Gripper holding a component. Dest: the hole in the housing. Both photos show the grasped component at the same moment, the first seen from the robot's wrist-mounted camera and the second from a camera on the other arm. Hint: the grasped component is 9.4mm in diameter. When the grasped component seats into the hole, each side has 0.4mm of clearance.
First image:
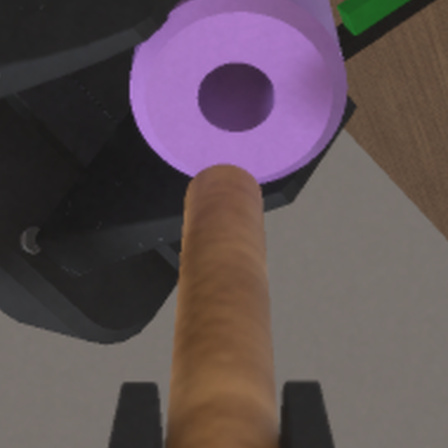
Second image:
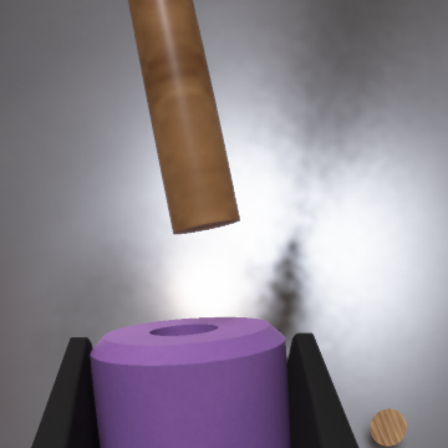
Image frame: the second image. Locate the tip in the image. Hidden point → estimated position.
(206, 227)

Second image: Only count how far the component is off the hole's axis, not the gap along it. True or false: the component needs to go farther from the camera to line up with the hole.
True

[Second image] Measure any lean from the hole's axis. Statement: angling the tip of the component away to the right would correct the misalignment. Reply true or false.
false

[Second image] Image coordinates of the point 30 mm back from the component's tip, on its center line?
(165, 26)

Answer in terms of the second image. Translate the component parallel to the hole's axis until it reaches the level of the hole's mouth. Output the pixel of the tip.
(214, 333)

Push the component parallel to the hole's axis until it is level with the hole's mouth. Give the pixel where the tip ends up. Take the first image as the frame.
(223, 143)

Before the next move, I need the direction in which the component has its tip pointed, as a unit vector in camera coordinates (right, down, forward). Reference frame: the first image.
[-0.01, -0.43, 0.90]

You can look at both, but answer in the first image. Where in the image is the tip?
(223, 199)

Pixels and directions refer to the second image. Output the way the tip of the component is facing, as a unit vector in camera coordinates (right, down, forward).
[0.20, 0.98, -0.02]

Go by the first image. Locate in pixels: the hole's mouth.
(236, 97)

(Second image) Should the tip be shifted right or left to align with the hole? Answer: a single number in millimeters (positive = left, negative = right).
4.3

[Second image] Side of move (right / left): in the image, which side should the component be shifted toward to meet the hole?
Left

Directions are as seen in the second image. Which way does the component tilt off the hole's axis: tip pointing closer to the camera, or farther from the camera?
Closer

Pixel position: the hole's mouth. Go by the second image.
(183, 329)

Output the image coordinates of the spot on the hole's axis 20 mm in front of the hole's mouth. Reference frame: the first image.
(238, 174)

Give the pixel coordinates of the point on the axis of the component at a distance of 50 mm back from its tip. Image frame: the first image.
(222, 432)
